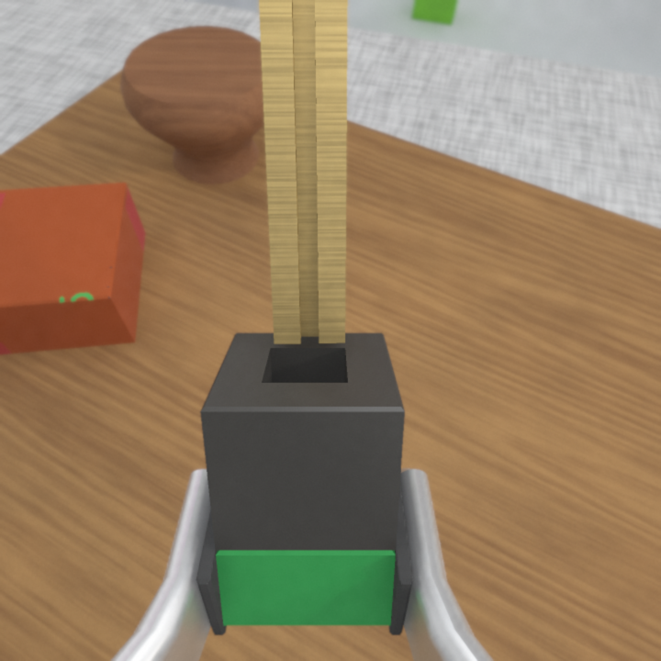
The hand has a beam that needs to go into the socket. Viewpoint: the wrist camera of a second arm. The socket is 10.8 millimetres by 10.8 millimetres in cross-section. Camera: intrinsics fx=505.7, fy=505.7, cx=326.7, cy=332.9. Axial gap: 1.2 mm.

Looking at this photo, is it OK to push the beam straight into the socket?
Not yet. Tilt the beam's rear end 2 deg towards the camera, pivoting on its tip. Shift the beam 0.6 mm left and 8.8 mm towards the camera. Then guide it straight in.
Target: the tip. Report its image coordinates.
[310, 331]
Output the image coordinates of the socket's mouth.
[306, 364]
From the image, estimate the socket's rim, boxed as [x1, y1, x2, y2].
[261, 347, 348, 383]
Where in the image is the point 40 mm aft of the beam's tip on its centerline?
[304, 24]
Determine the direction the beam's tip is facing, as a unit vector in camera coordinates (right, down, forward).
[0.01, 0.94, 0.34]
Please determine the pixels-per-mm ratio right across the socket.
7.4
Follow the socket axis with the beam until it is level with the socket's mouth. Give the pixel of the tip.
[310, 338]
